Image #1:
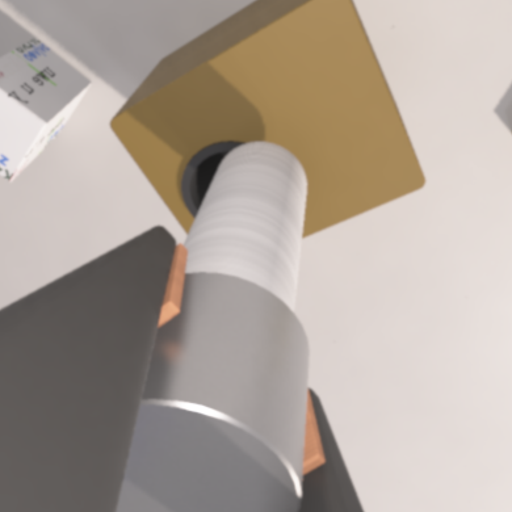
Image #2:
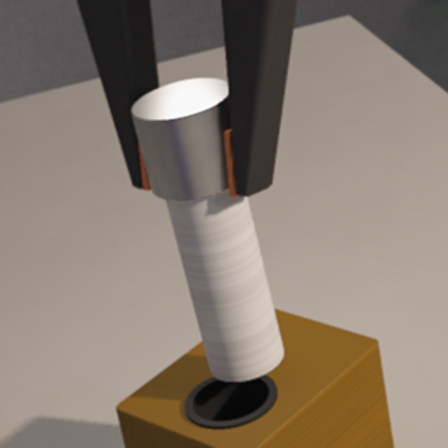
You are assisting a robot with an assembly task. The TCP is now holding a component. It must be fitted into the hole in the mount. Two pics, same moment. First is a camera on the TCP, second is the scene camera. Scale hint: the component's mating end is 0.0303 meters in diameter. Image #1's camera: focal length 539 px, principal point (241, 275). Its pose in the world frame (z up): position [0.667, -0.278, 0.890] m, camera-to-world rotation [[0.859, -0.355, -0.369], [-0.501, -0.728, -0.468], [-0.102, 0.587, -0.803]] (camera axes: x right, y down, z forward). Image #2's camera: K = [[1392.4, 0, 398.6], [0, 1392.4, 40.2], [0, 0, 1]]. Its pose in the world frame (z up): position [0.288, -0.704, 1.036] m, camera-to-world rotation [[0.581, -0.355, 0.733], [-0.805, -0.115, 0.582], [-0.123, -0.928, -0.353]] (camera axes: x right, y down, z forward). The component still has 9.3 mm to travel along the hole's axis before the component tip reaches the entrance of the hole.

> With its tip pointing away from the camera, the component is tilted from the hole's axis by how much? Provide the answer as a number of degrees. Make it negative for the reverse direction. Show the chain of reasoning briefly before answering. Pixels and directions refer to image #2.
If it were straight, the component would be seen about 58° from end-on
It's seen about 60° from end-on
Its rear end leans 60 - 58 = 2° away from the camera, so its tip points toward the camera
So: -2
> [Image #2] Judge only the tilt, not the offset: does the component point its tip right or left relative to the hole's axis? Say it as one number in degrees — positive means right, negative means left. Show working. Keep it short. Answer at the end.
Tip at (246, 359)
50 mm back along its center line: (219, 250)
If it were straight, that would be at (226, 250)
The difference has a component of 6.4 px left
At about 2.6 px/mm, that's 6.4 / 2.6 = 2.5 mm
Its rear end leans asin(2.5 / 50) = 3° that way, so its tip points right
So: 3
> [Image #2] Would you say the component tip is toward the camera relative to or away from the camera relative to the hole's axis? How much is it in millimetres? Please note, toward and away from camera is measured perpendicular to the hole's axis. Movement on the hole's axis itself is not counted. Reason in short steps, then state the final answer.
Image #2: tip at (246, 359), hole at (230, 397)
Image #1: tip at (261, 186), hole at (232, 191)
Let g be the gap along the axis, d the offset away from image #2's camera, and s the offset to the right in image #2
s ≈ 9.0 mm
In image #2 it looks 13.0 mm out along the axis: 0.83 g + 0.55 d - 0.01 s = 13.0
In image #1 it looks -4.2 mm out along the axis: 0.47 g - 0.88 d - 0.02 s = -4.2
Solving: g = 9.4 mm, d = 9.6 mm
So: Away, 9.6 mm
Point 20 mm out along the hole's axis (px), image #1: (225, 220)
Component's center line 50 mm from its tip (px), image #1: (238, 266)
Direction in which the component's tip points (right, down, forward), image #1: [0.14, -0.55, 0.82]
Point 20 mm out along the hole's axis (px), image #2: (222, 354)
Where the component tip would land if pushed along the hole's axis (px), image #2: (250, 379)
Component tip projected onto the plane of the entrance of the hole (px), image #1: (263, 173)
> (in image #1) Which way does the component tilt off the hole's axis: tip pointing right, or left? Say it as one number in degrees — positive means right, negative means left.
3
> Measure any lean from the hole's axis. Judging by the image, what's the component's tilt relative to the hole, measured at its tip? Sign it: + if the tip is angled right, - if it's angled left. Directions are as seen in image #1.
3°
